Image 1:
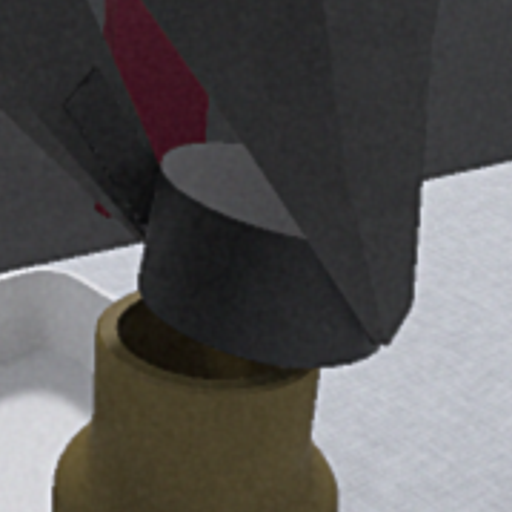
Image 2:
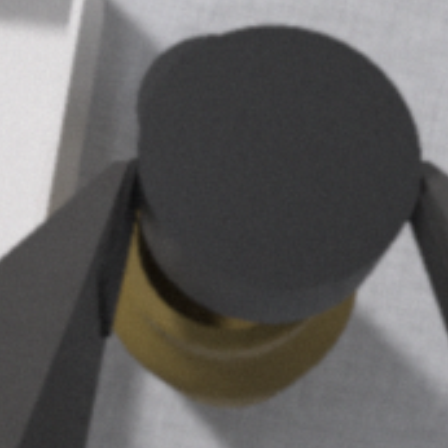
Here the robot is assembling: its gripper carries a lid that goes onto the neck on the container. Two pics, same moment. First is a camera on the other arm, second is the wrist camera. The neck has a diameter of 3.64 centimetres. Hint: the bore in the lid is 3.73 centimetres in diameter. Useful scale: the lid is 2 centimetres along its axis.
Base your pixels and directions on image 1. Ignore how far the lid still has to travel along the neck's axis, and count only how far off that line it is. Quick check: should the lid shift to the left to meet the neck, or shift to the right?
It should shift to the left.
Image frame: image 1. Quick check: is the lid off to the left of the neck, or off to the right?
It's off to the right.
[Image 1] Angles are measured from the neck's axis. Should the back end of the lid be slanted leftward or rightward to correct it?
It should be slanted leftward.
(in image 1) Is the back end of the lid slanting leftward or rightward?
It slants rightward.
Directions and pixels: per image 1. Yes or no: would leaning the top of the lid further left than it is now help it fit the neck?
yes
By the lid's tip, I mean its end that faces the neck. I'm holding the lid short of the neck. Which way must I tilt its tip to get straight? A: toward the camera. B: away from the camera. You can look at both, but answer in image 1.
B
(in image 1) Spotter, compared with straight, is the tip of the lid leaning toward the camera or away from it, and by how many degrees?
Toward the camera, 3.4°
